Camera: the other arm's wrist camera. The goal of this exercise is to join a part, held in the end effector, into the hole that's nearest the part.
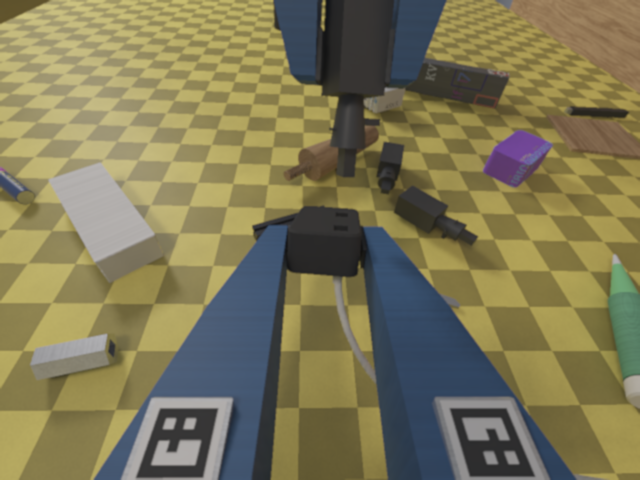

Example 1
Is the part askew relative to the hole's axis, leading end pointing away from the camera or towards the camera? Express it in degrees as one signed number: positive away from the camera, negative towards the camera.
0
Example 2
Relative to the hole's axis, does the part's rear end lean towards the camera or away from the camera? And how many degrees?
0 degrees
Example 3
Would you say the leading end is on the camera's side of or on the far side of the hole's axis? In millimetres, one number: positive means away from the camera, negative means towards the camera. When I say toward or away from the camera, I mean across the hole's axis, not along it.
3.0
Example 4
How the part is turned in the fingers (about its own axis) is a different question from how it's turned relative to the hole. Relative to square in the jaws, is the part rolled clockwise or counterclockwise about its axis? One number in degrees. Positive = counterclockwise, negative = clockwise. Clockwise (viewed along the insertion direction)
23
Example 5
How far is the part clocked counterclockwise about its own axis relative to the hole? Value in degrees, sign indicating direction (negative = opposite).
23
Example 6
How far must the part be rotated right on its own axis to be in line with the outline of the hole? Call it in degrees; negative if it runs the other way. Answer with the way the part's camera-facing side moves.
-23
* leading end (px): x=345, y=176
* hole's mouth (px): x=340, y=227
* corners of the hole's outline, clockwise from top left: x=334, y=224, x=348, y=225, x=348, y=231, x=333, y=230
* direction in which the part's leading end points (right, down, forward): [-0.05, 0.95, 0.32]
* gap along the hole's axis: 18.4 mm
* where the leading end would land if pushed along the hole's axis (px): x=341, y=225
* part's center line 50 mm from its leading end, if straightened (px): x=357, y=13
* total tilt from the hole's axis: 0 degrees
